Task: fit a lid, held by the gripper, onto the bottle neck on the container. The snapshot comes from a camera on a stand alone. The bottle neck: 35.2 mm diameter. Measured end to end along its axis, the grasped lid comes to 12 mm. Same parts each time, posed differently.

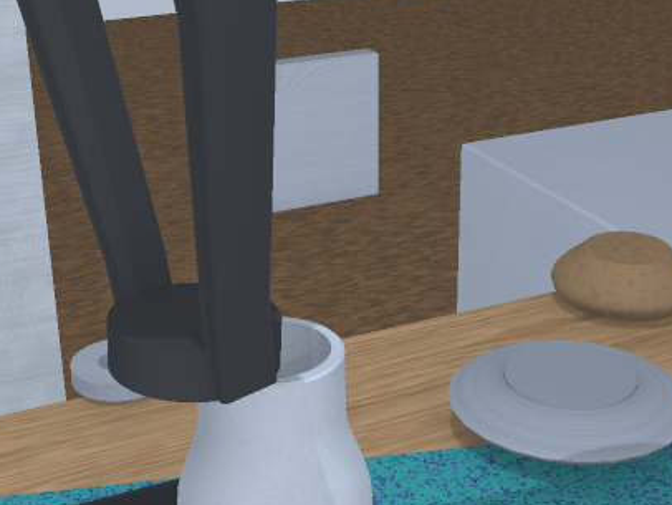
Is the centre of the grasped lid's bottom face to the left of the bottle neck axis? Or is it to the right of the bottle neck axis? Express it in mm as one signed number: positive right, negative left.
-17.2

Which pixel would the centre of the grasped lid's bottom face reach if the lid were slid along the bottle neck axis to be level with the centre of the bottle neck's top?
[195, 368]

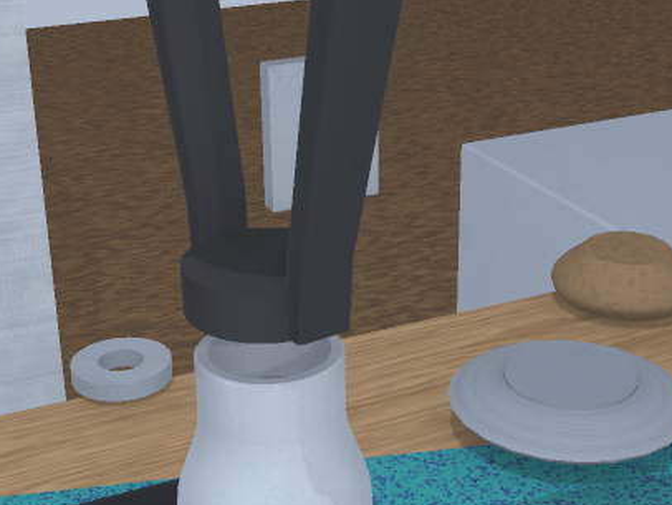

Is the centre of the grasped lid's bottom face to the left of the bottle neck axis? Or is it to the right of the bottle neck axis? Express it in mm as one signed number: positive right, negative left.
0.0

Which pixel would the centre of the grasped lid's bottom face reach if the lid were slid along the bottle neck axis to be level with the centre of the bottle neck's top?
[269, 348]

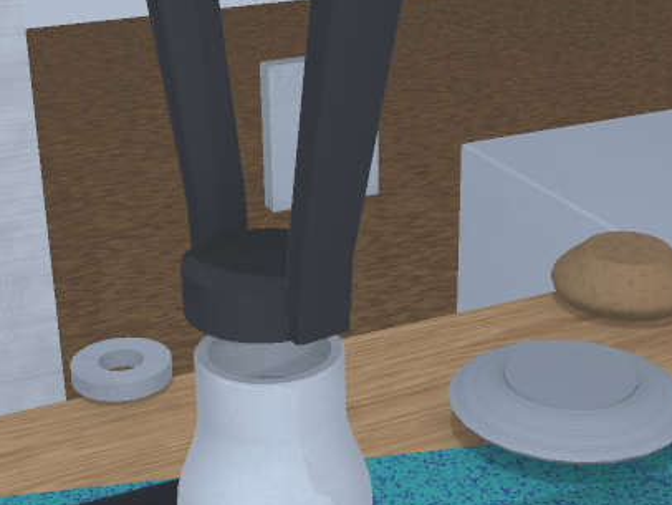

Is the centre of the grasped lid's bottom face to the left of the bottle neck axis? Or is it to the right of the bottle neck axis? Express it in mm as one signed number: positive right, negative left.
0.0

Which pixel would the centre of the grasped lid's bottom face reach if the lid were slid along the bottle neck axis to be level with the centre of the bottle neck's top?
[269, 348]

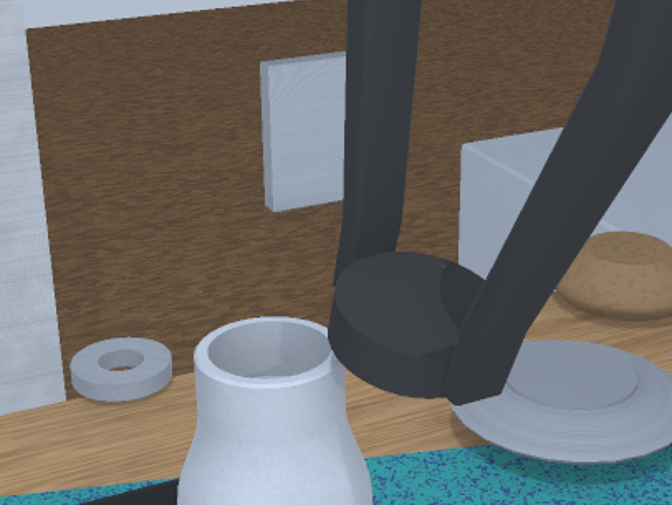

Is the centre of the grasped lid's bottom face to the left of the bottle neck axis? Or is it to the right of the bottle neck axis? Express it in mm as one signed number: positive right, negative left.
32.6

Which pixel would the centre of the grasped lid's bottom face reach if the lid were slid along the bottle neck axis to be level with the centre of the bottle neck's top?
[411, 361]

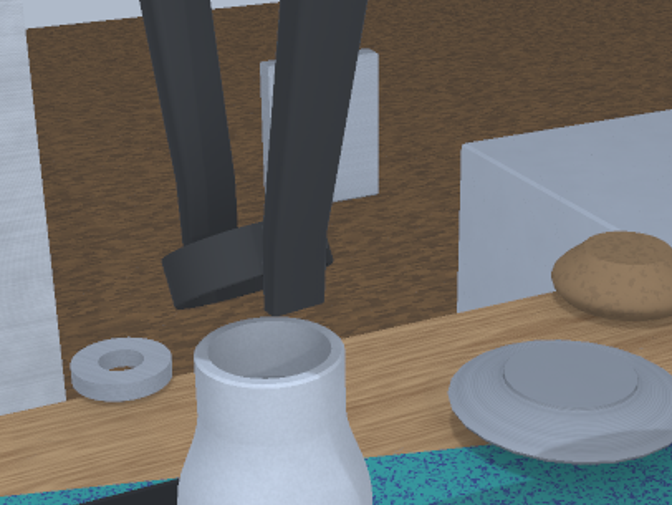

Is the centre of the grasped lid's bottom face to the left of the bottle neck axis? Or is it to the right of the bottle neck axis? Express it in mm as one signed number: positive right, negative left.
-2.7

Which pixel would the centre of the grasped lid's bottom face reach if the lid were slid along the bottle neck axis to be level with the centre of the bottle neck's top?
[257, 336]

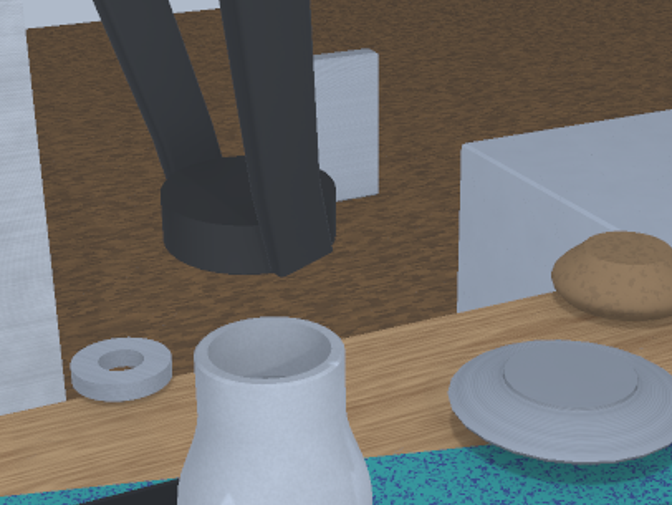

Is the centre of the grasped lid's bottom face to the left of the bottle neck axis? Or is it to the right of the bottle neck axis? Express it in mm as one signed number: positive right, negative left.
-3.4

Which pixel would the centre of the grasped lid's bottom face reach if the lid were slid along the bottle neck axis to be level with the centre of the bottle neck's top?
[254, 347]

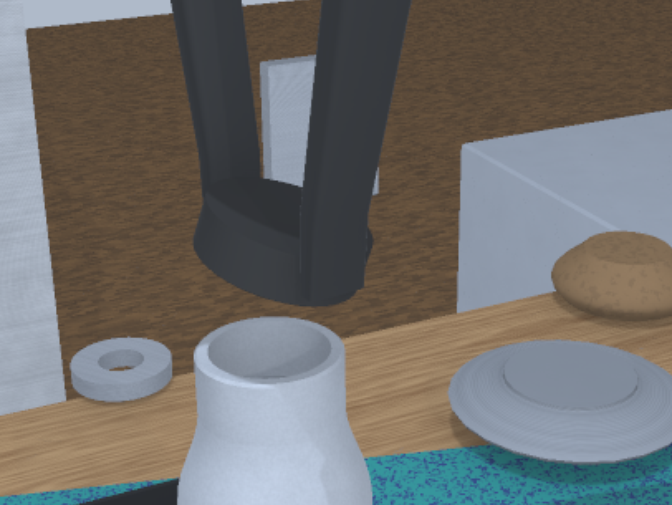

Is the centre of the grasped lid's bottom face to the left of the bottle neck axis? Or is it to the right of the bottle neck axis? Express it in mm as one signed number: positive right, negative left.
2.2

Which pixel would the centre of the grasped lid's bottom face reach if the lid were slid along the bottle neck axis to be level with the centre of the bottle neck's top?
[279, 352]
